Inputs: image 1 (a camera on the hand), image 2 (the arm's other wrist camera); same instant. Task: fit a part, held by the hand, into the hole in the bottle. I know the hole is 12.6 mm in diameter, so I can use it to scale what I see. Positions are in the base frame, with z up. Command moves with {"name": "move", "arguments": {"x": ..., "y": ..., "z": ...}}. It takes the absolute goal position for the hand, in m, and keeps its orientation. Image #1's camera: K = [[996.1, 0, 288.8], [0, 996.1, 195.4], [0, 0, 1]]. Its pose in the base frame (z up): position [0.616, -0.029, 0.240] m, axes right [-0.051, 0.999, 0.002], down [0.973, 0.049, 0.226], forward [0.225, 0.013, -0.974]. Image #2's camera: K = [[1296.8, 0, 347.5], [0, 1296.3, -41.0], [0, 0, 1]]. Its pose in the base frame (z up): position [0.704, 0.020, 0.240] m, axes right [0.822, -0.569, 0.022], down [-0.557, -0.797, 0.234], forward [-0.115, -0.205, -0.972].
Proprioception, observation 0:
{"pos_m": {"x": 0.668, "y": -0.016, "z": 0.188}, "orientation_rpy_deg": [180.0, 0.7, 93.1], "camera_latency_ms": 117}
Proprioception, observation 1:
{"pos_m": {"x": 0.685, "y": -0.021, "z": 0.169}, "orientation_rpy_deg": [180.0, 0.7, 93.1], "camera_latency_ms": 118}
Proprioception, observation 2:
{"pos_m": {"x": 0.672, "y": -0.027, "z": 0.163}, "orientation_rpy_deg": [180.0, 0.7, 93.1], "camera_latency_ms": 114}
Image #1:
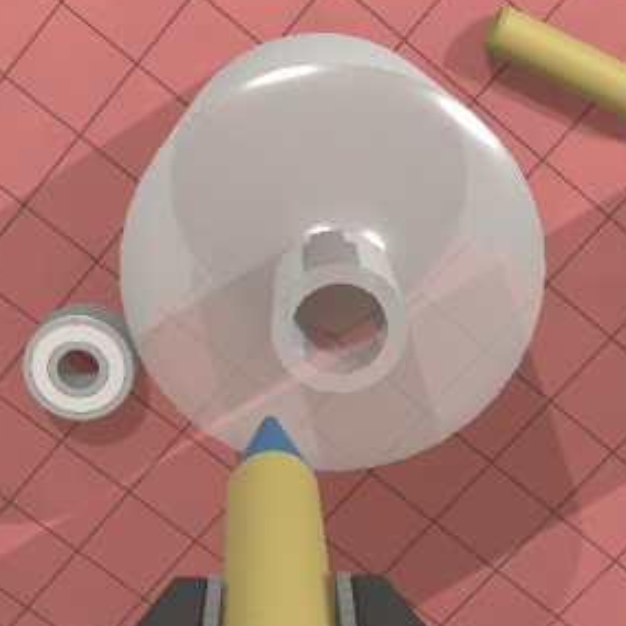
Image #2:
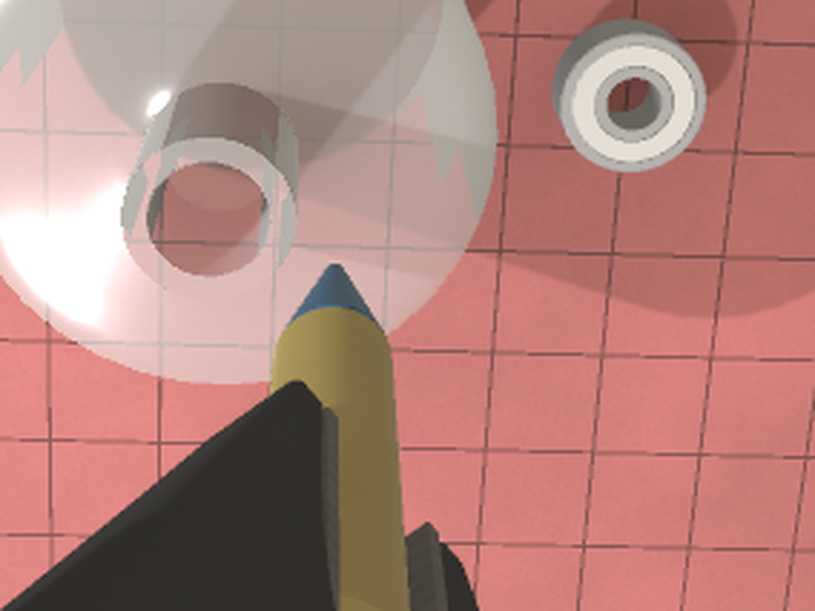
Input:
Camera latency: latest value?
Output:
114 ms
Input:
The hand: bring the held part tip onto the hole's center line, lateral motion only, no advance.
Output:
{"name": "move", "arguments": {"x": 0.662, "y": -0.018, "z": 0.163}}
